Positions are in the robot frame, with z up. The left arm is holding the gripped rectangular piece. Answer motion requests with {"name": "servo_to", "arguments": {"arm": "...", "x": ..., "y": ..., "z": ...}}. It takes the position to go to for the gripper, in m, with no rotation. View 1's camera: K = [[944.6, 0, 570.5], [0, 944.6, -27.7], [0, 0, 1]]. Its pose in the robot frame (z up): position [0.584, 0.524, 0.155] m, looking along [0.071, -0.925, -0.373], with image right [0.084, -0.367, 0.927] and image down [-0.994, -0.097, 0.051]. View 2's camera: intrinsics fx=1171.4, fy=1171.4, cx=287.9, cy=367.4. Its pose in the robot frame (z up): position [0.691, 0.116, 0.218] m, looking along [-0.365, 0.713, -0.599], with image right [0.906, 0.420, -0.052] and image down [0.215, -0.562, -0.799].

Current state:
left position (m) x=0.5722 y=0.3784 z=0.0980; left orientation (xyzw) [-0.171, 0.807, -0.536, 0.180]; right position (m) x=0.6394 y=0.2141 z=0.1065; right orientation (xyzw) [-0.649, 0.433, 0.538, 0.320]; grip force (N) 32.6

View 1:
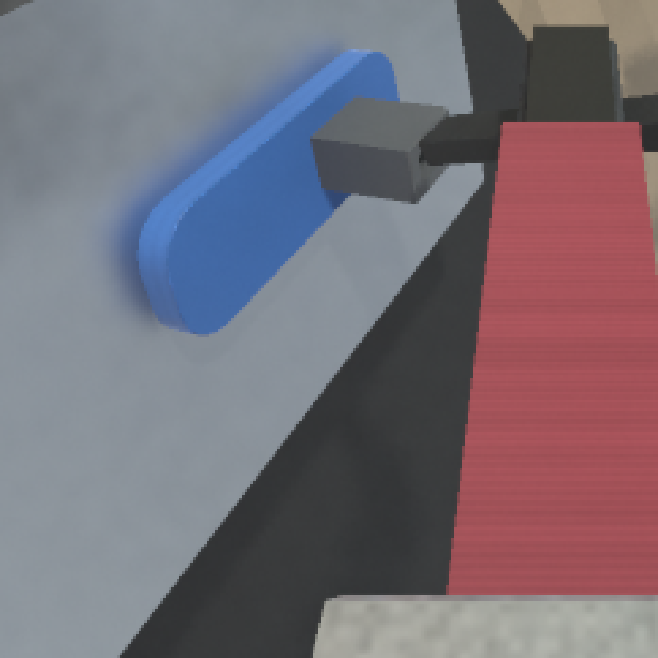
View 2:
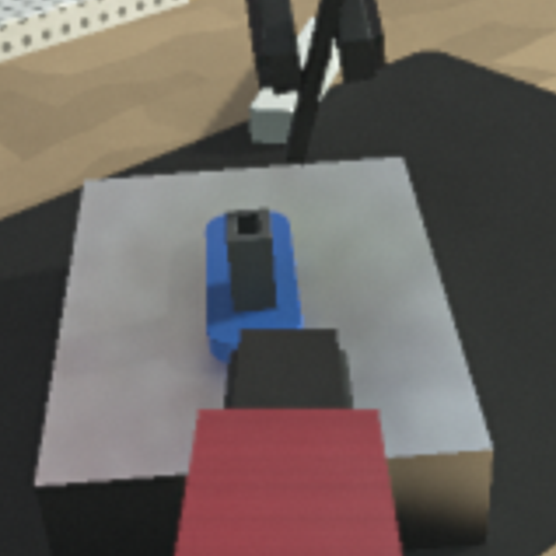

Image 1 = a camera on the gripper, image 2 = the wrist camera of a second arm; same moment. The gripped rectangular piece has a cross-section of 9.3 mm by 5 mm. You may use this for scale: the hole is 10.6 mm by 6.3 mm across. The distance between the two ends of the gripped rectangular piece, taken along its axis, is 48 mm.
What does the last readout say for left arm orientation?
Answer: [-0.171, 0.807, -0.536, 0.180]
